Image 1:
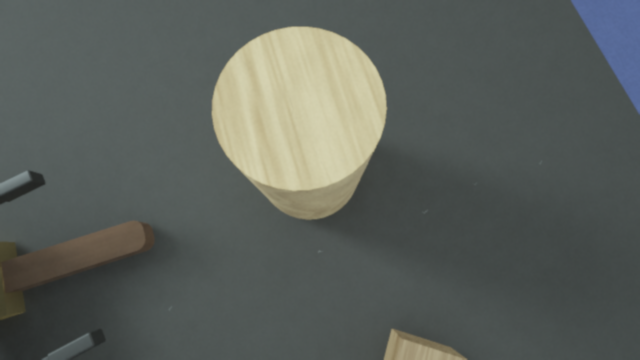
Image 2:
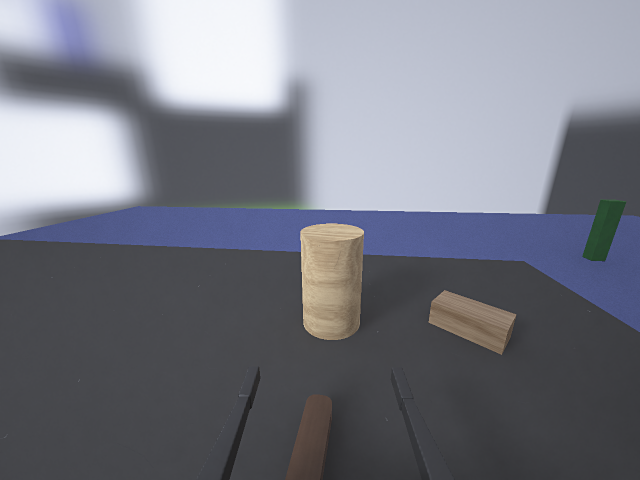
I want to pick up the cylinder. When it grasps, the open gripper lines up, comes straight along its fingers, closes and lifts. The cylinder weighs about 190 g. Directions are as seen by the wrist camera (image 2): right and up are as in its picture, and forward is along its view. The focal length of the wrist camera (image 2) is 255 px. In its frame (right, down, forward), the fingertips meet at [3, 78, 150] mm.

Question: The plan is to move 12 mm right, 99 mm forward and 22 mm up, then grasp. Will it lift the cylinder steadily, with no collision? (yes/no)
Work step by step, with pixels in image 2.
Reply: Open fingertips: [296, 297] and [374, 297]
Their height above the table: 43 mm
Way in: clear.
The fingers overlap it by 9 mm from their tips.
They meet a corner or a slope.
That's too steep for friction to hold.
Answer: no

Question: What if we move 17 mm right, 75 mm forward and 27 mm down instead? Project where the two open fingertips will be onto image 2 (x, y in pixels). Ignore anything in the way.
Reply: [299, 359] and [386, 359]

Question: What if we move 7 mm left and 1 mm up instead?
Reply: [249, 370] and [379, 371]

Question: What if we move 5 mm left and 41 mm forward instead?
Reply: [266, 344] and [369, 344]

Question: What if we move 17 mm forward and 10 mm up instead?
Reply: [266, 343] and [383, 344]

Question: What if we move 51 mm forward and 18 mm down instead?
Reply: [275, 361] and [372, 362]

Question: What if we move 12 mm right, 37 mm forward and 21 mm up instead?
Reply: [288, 318] and [393, 318]

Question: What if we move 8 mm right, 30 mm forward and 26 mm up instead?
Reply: [281, 314] and [390, 314]

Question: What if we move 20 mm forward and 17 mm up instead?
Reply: [266, 332] and [382, 332]
